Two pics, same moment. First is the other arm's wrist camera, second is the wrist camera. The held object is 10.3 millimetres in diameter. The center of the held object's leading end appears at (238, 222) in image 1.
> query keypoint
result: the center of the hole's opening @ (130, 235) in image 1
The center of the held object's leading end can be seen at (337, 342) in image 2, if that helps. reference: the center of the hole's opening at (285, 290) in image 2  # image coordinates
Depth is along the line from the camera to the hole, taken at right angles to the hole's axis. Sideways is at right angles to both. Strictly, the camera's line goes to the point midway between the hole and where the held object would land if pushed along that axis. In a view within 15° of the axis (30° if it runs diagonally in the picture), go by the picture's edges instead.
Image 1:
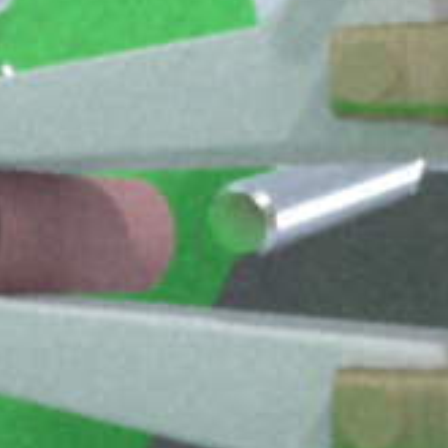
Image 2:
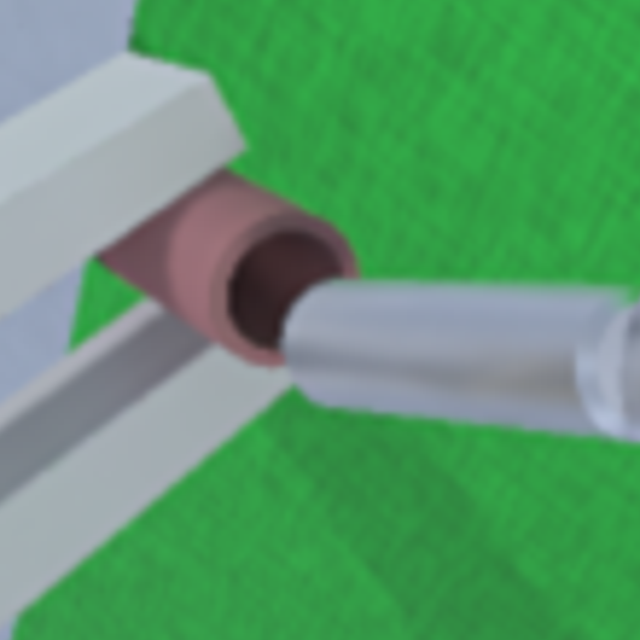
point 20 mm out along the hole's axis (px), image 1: (235, 238)
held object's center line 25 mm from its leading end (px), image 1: (327, 190)
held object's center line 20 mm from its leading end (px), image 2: (458, 350)
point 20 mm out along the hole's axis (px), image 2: (392, 354)
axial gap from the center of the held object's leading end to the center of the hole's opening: 17.1 mm
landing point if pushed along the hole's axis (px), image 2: (248, 288)
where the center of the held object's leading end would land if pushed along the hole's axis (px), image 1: (147, 218)

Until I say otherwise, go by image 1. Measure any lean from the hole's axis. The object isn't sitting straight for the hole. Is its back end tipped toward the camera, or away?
Away

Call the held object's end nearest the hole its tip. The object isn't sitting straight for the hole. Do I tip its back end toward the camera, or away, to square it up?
Toward

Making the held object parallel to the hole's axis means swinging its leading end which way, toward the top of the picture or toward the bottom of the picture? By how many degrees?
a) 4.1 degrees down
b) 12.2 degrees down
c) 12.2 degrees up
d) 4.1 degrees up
c

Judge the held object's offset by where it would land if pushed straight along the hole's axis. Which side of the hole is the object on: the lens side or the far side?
the lens side
